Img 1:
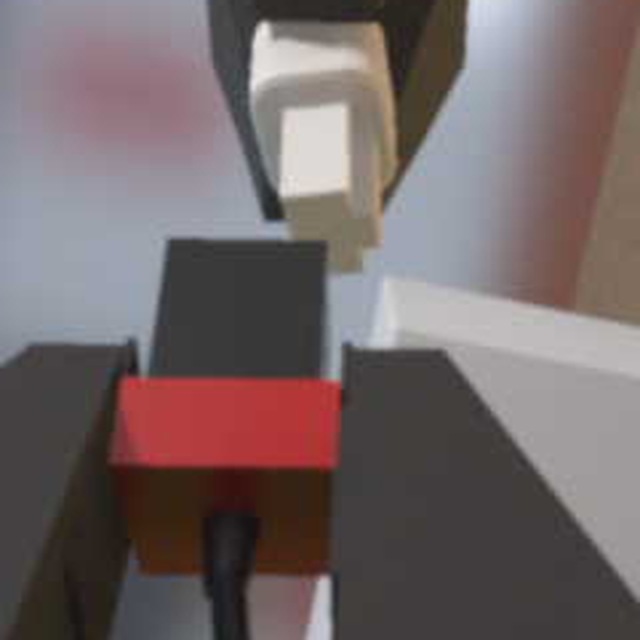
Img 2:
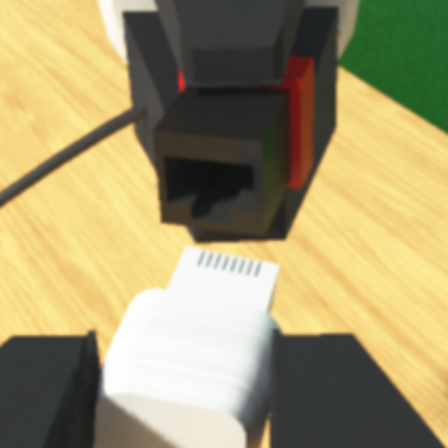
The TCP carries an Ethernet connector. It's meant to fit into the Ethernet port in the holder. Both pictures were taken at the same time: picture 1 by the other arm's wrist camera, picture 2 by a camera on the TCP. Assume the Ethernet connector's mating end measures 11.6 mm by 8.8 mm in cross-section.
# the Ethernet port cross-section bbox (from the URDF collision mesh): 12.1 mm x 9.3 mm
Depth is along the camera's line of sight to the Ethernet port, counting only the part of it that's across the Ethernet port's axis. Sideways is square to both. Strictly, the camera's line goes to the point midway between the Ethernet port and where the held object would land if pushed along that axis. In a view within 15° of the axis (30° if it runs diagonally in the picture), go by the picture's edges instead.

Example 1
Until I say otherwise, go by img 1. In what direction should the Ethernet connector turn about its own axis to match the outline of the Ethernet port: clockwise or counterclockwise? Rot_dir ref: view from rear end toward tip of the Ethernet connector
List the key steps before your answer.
Across its tip, its midline runs from (279, 242) to (367, 232)
Matched to the Ethernet port, that would run from (279, 237) to (367, 237)
So it's rolled about 8° clockwise
Answer: counterclockwise
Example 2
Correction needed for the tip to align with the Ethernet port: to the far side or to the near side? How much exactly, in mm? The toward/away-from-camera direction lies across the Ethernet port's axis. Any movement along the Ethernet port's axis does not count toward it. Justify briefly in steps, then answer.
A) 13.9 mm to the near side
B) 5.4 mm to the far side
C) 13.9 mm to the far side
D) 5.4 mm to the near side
Img 1: tip at (323, 237), Ethernet port at (253, 291)
Img 2: tip at (230, 277), Ethernet port at (209, 184)
Let g be the gap along the axis, d the offset away from img 1's camera, and s the offset to the right in img 1
s ≈ 6.3 mm
In img 1 it looks 6.1 mm out along the axis: 0.78 g - 0.63 d + 0.02 s = 6.1
In img 2 it looks 8.0 mm across the axis (right is positive): 0.82 d + 0.57 s = 8.0
Solving: g = 12.0 mm, d = 5.4 mm
Answer: D
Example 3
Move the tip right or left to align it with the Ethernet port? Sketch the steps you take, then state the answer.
Tip at (323, 237), Ethernet port at (253, 291)
Gap along the axis ≈ 12.1 mm
Pushed straight in, it lands at (318, 333)
Its miss has a component of 68.2 px right
Scale that way ≈ 10.88 px/mm
Offset = 68.2 / 10.88 = 6.3 mm
Answer: left
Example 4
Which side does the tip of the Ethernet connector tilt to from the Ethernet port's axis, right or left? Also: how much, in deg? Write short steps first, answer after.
Tip at (323, 237)
30 mm back along its center line: (325, 57)
If it were straight, that would be at (333, 39)
The difference has a component of 6.6 px left
At about 8.79 px/mm, that's 6.6 / 8.79 = 0.8 mm
Its rear end leans asin(0.8 / 30) = 2° that way, so its tip points right
Answer: 2° right
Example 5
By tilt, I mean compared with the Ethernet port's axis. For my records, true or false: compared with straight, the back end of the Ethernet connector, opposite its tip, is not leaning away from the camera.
False
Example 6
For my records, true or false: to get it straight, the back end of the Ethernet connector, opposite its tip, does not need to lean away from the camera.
True
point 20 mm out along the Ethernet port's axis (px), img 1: (267, 137)
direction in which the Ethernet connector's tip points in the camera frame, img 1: [0.04, 0.73, -0.68]
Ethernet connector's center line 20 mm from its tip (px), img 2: (195, 373)
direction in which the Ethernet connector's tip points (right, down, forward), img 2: [0.13, -0.56, 0.82]
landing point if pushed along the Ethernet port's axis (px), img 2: (254, 227)
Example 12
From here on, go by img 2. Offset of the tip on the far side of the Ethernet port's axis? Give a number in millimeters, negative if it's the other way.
2.5
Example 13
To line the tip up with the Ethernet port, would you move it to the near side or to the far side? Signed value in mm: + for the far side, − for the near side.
-2.5
